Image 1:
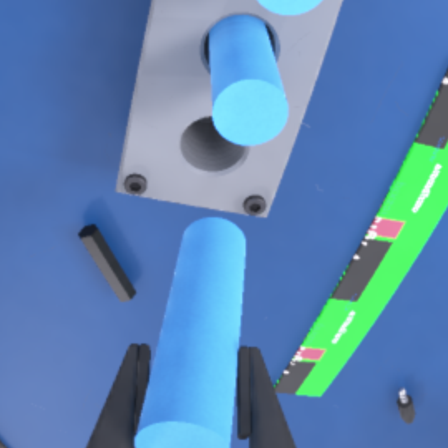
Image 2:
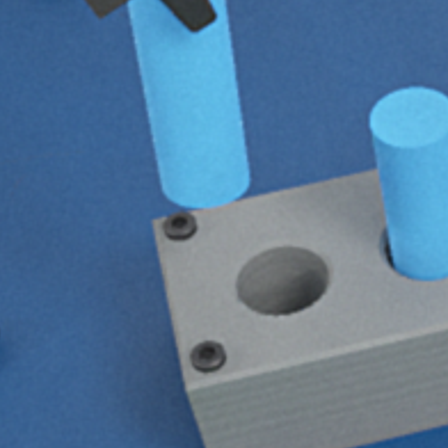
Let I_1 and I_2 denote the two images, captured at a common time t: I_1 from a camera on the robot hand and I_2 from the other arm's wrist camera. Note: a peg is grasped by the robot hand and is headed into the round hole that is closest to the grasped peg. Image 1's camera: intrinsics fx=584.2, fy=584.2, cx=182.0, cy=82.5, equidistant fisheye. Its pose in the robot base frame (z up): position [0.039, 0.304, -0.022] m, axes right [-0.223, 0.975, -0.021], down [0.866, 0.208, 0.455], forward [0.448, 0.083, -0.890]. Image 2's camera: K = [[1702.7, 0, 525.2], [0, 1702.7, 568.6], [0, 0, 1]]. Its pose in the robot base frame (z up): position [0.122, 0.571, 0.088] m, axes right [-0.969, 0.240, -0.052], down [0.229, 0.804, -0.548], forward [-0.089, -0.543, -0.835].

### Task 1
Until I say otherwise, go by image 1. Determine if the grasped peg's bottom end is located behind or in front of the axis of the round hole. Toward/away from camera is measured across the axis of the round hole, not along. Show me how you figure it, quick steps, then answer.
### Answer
Image 1: tip at [213, 243], round hole at [213, 146]
Image 2: tip at [206, 181], round hole at [281, 276]
Let g be the gap along the axis, d the offset away from image 1's camera, and s the offset to the right in image 1
s ≈ -0.7 mm
In image 1 it looks 24.1 mm out along the axis: 0.55 g + 0.84 d = 24.1
In image 2 it looks 19.6 mm out along the axis: 0.7 g - 0.19 d - 0.69 s = 19.6
Solving: g = 29.8 mm, d = 9.2 mm
Answer: behind

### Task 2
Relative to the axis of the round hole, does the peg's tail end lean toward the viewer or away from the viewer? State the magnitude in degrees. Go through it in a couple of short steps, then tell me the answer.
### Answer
If it were straight, the peg would be seen about 43° from end-on
It's seen about 36° from end-on
Its tail end leans 43 - 36 = 7° toward the viewer, so its tip points away from the viewer
Answer: 7 degrees toward

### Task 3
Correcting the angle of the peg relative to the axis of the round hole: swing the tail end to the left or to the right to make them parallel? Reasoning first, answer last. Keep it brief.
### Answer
Tip at [213, 243]
50 mm back along its center line: [189, 400]
If it were straight, that would be at [218, 419]
The difference has a component of 27.7 px to the left
At about 5.48 px/mm, that's 27.7 / 5.48 = 5.1 mm
Its tail end leans asin(5.1 / 50) = 6° that way, so its tip points to the right
Answer: right

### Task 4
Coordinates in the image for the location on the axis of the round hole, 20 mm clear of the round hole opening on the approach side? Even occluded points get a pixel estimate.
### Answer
[215, 190]

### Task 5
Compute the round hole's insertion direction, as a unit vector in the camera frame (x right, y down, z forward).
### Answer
[0.02, -0.45, 0.89]

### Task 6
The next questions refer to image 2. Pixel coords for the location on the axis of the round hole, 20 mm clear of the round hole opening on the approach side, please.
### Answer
[263, 203]

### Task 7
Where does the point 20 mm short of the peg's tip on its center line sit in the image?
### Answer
[190, 85]

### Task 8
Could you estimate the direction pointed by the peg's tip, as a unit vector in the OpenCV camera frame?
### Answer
[0.00, 0.67, 0.74]

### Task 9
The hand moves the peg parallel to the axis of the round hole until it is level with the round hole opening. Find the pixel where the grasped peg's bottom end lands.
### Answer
[237, 293]

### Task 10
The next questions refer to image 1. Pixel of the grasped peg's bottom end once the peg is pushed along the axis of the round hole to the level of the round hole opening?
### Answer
[211, 173]

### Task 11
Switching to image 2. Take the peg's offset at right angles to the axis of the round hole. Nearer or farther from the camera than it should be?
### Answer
nearer

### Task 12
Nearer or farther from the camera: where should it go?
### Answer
farther
